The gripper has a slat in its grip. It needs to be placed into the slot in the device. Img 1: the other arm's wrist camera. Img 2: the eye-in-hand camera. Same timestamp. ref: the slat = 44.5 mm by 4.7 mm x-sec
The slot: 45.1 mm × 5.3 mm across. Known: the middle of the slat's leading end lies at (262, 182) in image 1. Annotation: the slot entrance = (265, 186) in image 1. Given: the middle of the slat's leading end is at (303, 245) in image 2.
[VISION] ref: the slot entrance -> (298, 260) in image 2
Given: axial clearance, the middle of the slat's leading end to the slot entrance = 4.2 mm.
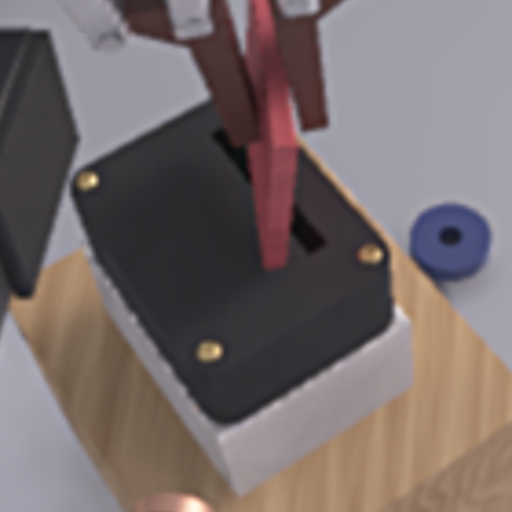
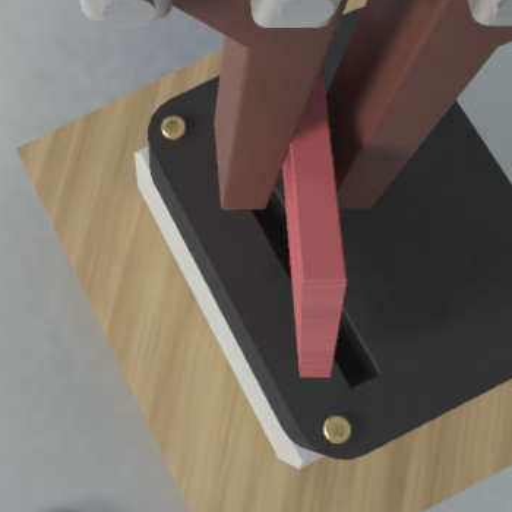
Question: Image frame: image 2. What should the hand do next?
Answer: Tilt the slat's upper end 7° to the right and 10° toward the bottom of the picture, pivoting on its leading end. Twist it 26° anticlockwise, as seen from its upper end. Move the slat 2 mm toward the bottom of the picture. Then guide it straight in.
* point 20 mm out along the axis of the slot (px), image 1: (255, 131)
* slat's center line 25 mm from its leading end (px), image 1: (266, 125)
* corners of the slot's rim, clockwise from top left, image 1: (208, 133), (226, 123), (328, 243), (308, 255)
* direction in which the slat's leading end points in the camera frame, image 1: [-0.17, 0.52, 0.84]
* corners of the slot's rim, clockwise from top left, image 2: (223, 156), (248, 143), (379, 373), (351, 388)
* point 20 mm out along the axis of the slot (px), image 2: (317, 240)
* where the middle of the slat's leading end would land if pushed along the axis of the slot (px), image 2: (299, 249)
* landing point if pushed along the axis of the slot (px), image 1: (264, 193)
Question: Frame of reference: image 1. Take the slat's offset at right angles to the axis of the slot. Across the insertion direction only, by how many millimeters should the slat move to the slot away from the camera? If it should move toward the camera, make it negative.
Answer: +2 mm
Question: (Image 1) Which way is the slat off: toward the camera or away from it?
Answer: Toward the camera, 2 mm.
